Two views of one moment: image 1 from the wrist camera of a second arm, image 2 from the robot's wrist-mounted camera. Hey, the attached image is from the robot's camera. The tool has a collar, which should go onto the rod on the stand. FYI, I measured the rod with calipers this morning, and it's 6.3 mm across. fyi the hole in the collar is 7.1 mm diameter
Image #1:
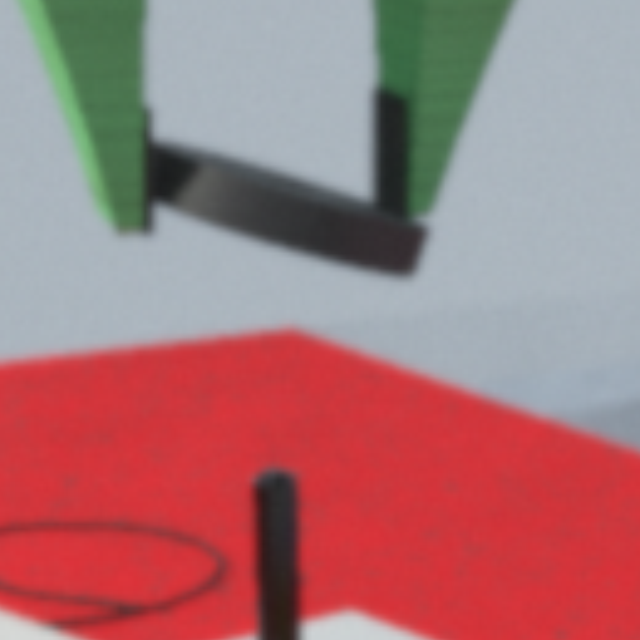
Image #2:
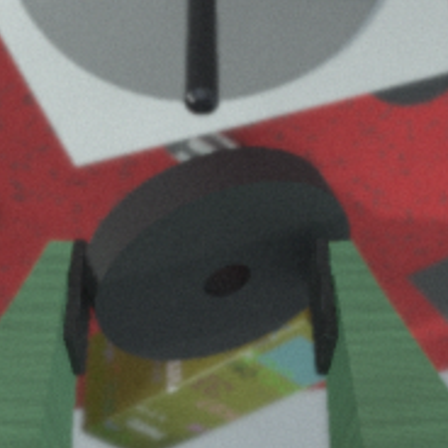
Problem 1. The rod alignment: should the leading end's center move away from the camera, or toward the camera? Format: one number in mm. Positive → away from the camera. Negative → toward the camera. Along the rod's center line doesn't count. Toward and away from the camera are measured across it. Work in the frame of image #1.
-0.7
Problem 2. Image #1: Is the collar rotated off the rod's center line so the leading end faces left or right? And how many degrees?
Left, 18.9°
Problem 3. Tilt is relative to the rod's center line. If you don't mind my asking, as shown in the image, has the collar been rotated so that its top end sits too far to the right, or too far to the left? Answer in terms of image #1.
Its top end sits 18.9° too far to the right.
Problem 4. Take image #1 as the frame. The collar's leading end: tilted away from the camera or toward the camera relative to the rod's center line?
Toward
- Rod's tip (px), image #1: (275, 470)
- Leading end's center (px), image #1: (276, 234)
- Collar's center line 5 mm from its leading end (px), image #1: (288, 198)
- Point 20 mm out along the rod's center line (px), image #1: (270, 325)
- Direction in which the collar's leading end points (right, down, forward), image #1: [-0.31, 0.95, 0.05]
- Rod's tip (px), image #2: (201, 106)
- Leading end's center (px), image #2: (210, 244)
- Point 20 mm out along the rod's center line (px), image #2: (202, 187)
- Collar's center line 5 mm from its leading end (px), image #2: (222, 270)
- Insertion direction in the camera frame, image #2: [0.00, -0.63, 0.77]
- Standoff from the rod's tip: 32.2 mm
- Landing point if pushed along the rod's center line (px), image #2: (209, 105)
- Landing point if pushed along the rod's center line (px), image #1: (283, 468)
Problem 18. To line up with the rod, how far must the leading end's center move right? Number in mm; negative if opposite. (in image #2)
-1.3
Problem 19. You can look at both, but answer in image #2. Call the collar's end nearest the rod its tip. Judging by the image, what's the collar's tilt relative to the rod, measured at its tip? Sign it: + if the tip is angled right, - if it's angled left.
-19.1°
